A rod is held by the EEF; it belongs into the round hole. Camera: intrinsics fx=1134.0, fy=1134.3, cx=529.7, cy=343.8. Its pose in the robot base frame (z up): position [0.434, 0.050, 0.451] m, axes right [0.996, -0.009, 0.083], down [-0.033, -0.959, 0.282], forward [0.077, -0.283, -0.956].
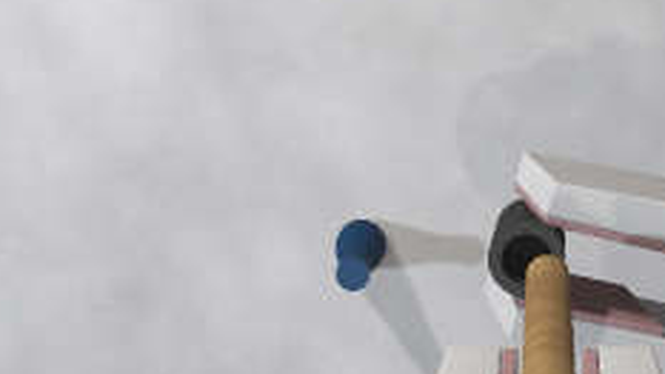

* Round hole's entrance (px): (526, 259)
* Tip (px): (548, 275)
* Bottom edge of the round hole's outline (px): (526, 285)
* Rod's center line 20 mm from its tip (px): (548, 325)
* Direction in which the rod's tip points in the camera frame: [0.01, -0.38, 0.92]

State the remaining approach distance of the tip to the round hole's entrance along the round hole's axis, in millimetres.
Unclear from nearly end-on: about 4 to 23 mm. A side view would help.
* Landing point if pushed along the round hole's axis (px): (548, 259)

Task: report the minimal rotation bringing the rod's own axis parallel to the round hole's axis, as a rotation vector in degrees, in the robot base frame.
[-7, 0, -1]

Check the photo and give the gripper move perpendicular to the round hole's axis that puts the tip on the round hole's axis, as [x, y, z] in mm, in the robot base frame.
[-3.4, 0.0, -0.3]

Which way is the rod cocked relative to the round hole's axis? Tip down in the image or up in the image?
Up

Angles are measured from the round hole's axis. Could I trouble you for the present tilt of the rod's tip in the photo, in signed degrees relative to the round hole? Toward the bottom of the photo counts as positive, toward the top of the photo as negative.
-7.0°
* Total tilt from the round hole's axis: 7.0 degrees
